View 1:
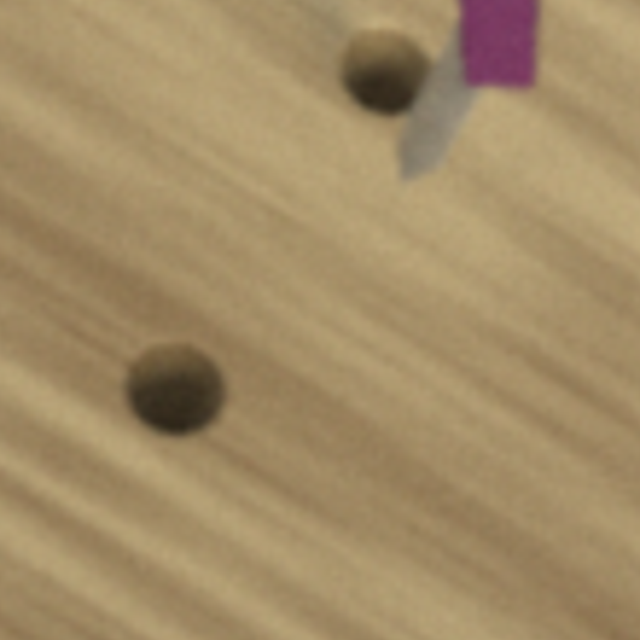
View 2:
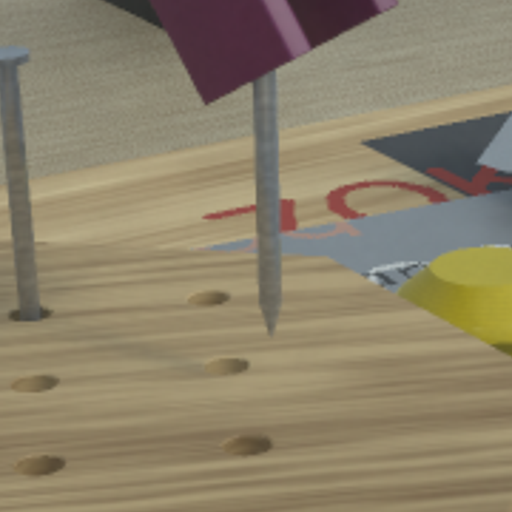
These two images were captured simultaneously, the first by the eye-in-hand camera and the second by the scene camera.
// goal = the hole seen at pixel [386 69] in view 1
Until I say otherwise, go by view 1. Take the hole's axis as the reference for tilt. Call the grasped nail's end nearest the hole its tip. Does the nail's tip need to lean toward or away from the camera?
It needs to lean away from the camera.
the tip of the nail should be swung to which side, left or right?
right
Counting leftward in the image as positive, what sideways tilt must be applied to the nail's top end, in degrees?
3°
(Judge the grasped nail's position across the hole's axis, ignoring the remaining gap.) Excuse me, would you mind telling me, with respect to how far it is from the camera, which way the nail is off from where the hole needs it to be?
Too near the camera
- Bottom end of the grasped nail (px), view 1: (403, 181)
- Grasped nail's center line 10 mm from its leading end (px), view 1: (448, 97)
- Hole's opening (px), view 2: (226, 365)
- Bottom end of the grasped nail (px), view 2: (271, 336)
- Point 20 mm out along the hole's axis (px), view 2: (216, 205)
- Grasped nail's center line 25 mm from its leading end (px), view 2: (265, 120)
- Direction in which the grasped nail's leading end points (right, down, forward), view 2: [0.02, 0.96, 0.28]
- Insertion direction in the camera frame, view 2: [0.05, 0.92, 0.38]
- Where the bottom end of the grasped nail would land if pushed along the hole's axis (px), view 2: (274, 387)
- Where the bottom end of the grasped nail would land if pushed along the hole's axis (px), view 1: (386, 222)
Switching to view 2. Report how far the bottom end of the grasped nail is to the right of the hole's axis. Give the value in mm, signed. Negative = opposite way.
5.4
